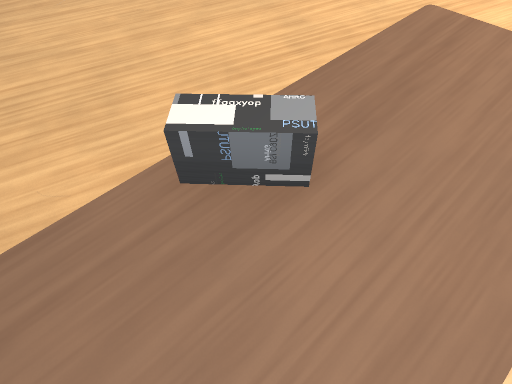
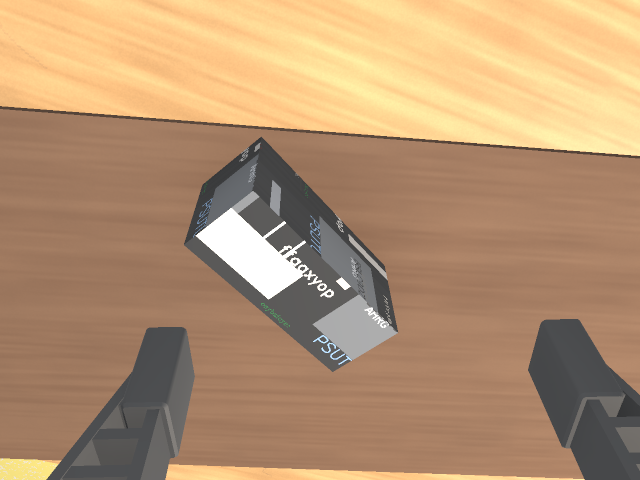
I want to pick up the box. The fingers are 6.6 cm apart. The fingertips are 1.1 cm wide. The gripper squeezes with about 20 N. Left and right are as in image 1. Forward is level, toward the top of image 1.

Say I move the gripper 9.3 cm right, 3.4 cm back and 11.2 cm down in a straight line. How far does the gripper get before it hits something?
About 11.5 cm
